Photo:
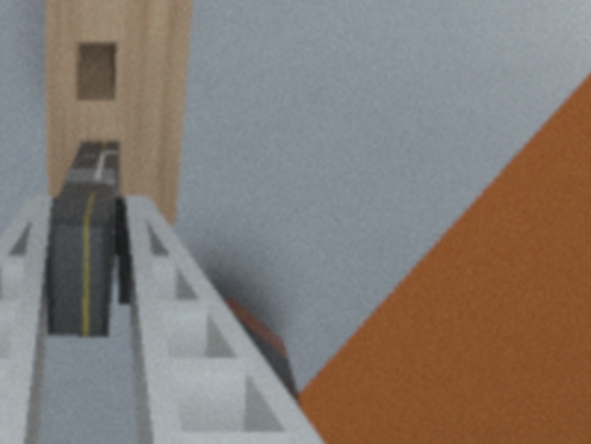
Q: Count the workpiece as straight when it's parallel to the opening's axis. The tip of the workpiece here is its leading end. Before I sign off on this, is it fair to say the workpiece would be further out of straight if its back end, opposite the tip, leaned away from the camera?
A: No
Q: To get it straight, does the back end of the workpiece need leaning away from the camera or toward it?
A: Away from the camera
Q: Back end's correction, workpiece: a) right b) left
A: a
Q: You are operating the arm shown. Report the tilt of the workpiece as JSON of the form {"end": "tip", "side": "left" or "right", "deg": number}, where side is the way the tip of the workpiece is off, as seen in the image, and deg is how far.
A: {"end": "tip", "side": "right", "deg": 3}
